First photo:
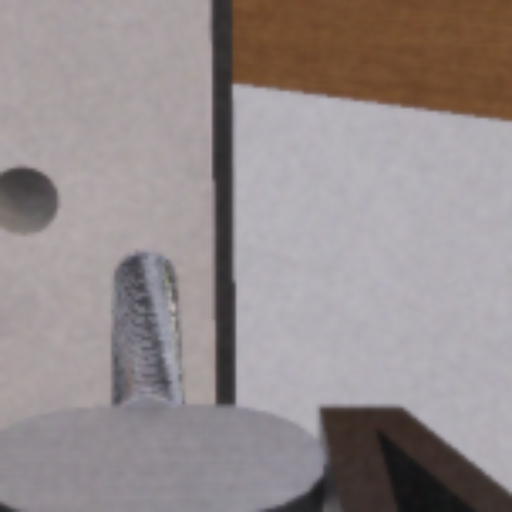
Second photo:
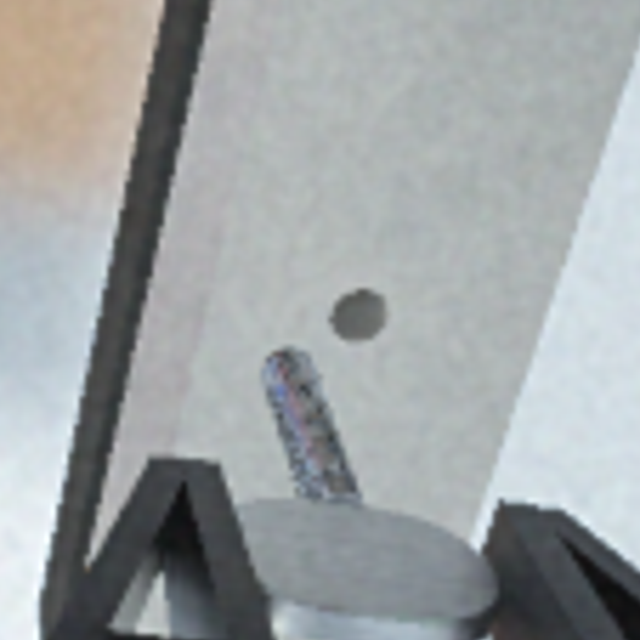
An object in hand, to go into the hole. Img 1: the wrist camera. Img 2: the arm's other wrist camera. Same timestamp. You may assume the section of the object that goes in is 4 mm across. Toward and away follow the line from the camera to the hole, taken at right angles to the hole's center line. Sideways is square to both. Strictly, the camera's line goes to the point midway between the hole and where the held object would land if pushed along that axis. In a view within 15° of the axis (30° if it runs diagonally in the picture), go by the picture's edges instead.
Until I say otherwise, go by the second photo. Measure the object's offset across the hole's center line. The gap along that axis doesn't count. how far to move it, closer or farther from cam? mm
farther, 5.4 mm
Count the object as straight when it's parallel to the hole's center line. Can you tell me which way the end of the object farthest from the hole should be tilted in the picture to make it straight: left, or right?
Right
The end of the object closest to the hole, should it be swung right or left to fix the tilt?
It should be swung left.
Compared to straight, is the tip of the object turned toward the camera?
No
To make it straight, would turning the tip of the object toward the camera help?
Yes
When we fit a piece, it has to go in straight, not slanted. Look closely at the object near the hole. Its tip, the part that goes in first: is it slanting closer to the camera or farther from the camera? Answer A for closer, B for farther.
B
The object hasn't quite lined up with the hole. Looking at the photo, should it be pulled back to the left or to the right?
It should be pulled back to the right.
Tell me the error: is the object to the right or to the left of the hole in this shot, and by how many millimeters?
To the left, 6.5 millimeters
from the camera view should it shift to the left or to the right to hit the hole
to the right
